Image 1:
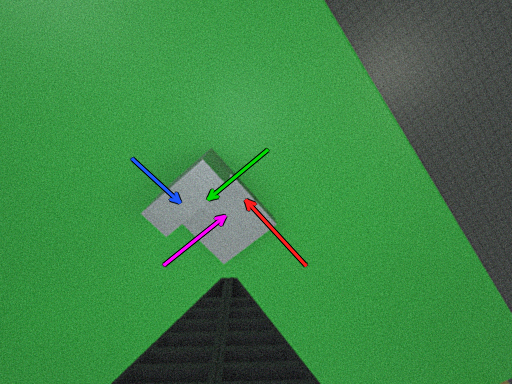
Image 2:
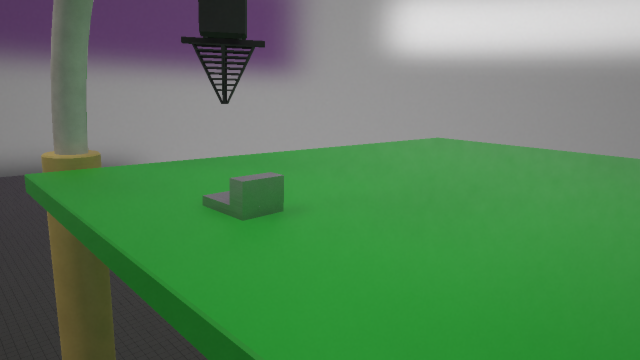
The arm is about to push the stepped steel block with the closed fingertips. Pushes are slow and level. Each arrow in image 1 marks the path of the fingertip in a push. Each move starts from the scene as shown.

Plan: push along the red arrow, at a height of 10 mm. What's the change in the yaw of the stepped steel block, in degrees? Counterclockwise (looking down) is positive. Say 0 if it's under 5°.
18

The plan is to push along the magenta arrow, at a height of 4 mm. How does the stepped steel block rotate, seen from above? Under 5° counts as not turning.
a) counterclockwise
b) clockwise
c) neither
a
